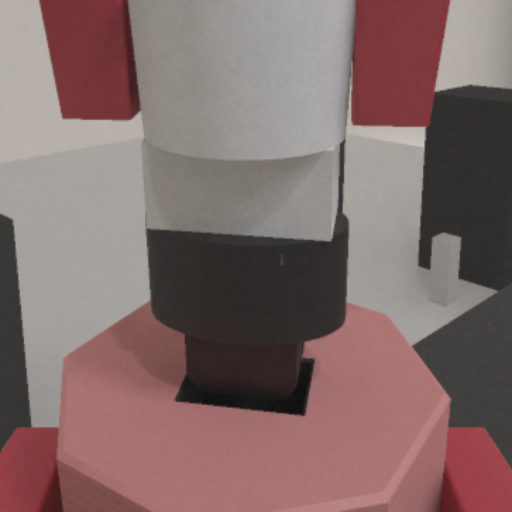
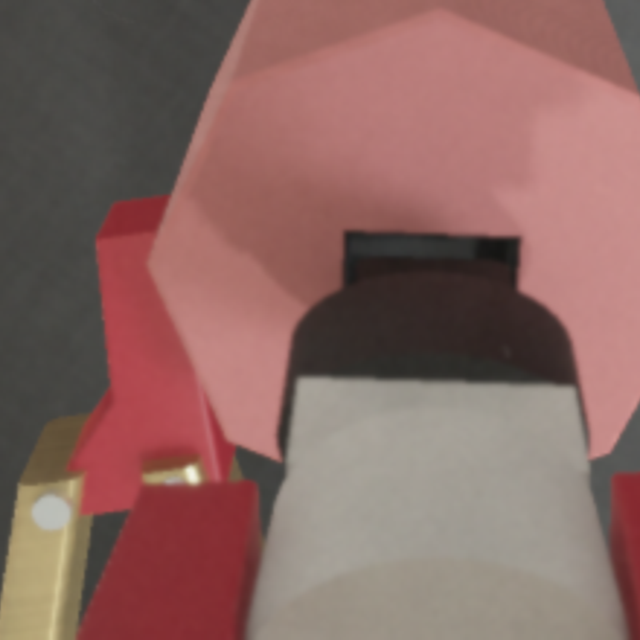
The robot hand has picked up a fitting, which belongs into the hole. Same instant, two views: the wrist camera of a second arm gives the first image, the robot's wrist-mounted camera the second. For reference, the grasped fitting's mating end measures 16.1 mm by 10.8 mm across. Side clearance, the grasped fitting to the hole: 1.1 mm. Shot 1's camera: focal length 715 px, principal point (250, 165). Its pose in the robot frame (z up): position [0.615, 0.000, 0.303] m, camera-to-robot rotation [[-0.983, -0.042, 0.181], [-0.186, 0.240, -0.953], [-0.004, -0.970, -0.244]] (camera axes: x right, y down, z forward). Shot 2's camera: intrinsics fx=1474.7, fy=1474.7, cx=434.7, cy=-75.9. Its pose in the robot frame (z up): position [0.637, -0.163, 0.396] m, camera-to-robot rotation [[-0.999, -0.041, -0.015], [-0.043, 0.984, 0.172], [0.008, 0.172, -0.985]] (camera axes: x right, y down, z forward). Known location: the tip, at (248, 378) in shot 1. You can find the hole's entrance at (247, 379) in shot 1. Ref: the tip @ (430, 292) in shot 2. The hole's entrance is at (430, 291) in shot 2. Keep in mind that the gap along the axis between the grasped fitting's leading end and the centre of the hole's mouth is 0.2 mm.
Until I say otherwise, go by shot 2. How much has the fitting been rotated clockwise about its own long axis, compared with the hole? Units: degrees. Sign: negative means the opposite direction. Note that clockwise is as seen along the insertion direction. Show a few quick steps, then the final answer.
Across its tip, its midline runs from (372, 290) to (488, 294)
Matched to the hole, that would run from (372, 290) to (488, 294)
So it's rolled about 0°
Answer: 0
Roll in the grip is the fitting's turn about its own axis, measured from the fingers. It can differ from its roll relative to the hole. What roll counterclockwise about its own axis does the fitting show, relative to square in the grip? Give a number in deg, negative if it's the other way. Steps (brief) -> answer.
Across its tip, its midline runs from (372, 290) to (488, 294)
Square in the fingers, that would run from (372, 293) to (488, 291)
So it's rolled about 4° clockwise
Answer: -4
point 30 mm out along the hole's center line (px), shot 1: (244, 196)
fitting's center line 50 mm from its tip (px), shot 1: (242, 52)
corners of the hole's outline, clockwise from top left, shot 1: (200, 349), (312, 360), (302, 413), (177, 399)
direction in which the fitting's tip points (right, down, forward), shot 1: [0.01, 0.94, 0.33]
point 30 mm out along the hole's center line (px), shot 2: (433, 460)
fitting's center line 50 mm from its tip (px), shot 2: (437, 623)
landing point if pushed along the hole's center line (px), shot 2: (430, 292)
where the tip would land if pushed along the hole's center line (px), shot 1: (248, 379)
